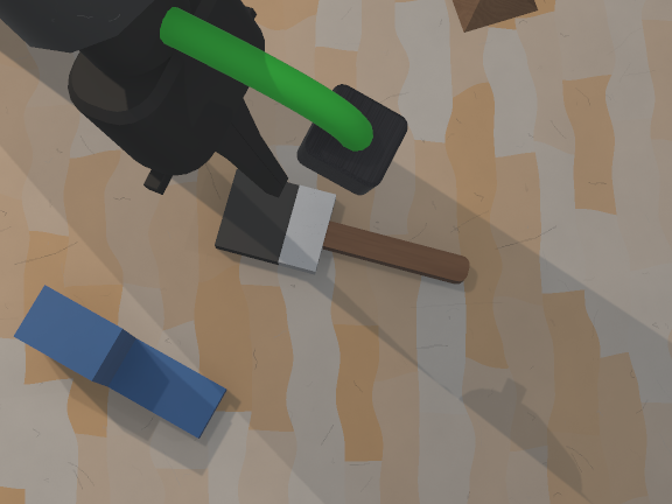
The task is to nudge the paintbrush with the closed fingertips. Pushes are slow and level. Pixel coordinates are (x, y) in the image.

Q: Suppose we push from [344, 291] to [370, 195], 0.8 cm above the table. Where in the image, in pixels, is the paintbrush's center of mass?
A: [318, 233]

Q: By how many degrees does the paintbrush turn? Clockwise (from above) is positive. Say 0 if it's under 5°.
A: -36
